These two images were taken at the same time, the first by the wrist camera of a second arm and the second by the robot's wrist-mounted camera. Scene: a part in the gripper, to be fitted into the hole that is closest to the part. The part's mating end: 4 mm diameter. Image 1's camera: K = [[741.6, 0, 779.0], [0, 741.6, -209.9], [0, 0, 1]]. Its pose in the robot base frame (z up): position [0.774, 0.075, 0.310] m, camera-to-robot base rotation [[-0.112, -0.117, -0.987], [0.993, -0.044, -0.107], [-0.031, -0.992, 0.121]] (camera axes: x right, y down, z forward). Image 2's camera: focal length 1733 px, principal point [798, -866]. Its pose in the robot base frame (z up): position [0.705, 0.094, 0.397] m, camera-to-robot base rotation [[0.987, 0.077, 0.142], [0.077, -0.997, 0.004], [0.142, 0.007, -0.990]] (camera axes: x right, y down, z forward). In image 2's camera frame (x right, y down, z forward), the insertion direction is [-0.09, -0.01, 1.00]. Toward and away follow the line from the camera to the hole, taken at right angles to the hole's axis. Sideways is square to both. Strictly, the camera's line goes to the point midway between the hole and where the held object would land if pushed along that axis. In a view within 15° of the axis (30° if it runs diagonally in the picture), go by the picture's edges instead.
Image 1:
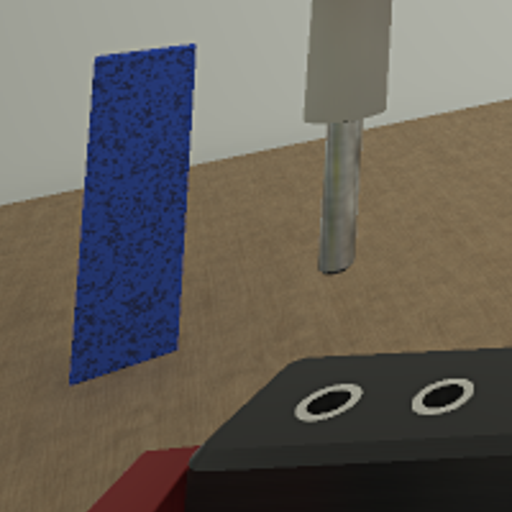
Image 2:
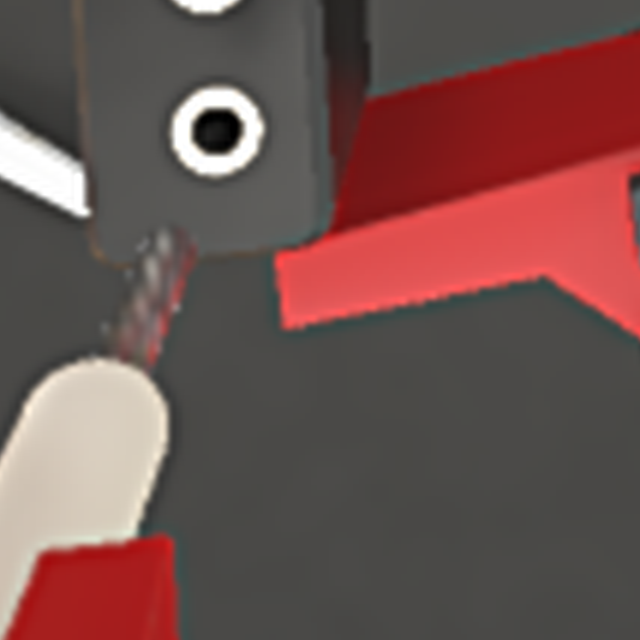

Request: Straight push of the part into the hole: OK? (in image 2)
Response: Yes. It's lined up and straight, so slide it straight in.
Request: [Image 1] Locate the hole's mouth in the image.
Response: [329, 402]
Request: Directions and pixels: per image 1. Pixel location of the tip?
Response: [336, 269]
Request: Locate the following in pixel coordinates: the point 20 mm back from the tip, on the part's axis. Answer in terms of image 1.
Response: [346, 97]
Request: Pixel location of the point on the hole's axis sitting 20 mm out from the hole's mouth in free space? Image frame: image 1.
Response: [340, 220]
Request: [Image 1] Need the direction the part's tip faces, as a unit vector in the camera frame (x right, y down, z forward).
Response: [0.03, 0.98, -0.17]
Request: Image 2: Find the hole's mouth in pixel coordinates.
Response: [217, 130]
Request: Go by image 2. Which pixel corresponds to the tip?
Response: [171, 246]
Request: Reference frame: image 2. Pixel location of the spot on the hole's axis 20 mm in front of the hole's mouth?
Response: [148, 296]
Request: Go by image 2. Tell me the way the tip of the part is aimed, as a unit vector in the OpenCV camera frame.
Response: [-0.09, -0.01, 1.00]
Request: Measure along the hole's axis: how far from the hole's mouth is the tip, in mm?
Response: 14 mm
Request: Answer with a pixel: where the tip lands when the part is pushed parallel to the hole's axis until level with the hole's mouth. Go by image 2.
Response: [218, 131]
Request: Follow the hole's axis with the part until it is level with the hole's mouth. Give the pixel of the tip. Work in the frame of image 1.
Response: [327, 402]
